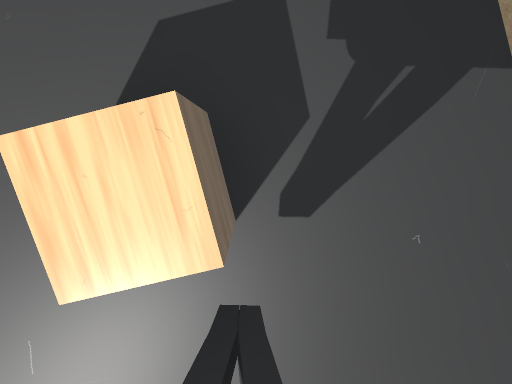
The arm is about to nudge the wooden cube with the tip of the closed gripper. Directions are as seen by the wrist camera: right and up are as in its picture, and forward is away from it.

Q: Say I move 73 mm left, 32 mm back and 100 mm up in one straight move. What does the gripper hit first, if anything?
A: The wooden cube
